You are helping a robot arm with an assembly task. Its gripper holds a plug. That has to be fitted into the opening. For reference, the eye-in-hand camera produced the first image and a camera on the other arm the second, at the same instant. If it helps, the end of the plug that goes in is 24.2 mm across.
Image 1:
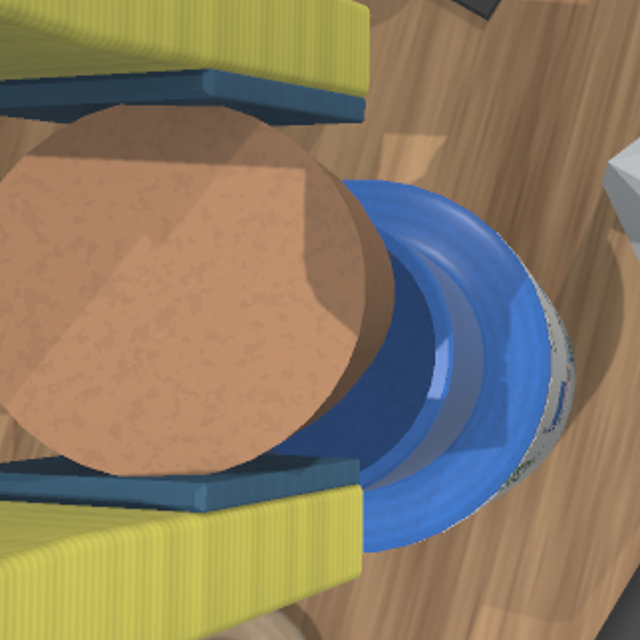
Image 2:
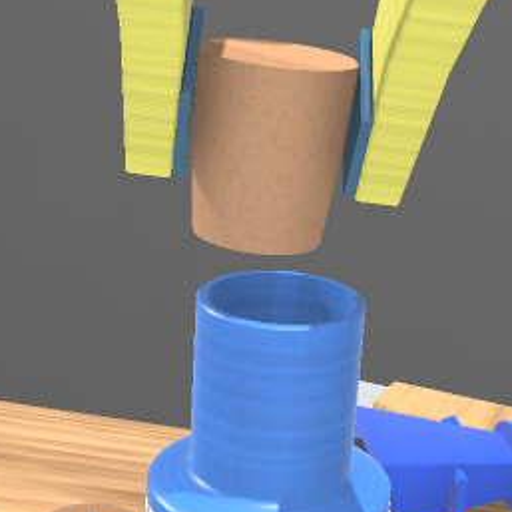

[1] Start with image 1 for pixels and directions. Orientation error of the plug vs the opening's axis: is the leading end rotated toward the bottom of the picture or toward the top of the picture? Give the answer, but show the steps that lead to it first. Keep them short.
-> Leading end at (269, 294)
20 mm back along its center line: (206, 290)
If it were straight, that would be at (206, 273)
The difference has a component of 16.5 px toward the bottom of the picture
At about 13.56 px/mm, that's 16.5 / 13.56 = 1.2 mm
Its tail end leans asin(1.2 / 20) = 3° that way, so its leading end points toward the top of the picture
So: up
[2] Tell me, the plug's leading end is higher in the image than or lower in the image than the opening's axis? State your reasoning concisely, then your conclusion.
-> Leading end at (269, 294), opening at (296, 353)
Gap along the axis ≈ 10.9 mm
Pushed straight in, it lands at (296, 302)
Its miss has a component of 50.4 px toward the top of the picture
Scale that way ≈ 10.73 px/mm
Offset = 50.4 / 10.73 = 4.7 mm
So: higher
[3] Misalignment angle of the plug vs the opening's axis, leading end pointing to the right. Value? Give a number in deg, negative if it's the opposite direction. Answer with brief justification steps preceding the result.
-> Leading end at (269, 294)
20 mm back along its center line: (206, 290)
If it were straight, that would be at (206, 273)
The difference has a component of 1.0 px to the right
At about 14.28 px/mm, that's 1.0 / 14.28 = 0.1 mm
Its tail end leans asin(0.1 / 20) = 0° that way
So: 0
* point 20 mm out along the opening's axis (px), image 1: (243, 344)
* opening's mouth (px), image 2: (281, 297)
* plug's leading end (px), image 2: (256, 234)
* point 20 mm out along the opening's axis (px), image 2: (288, 181)
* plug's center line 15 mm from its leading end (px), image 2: (267, 145)
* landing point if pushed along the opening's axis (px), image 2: (252, 296)
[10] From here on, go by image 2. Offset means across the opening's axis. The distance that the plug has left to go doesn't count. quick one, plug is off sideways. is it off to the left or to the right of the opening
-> to the left
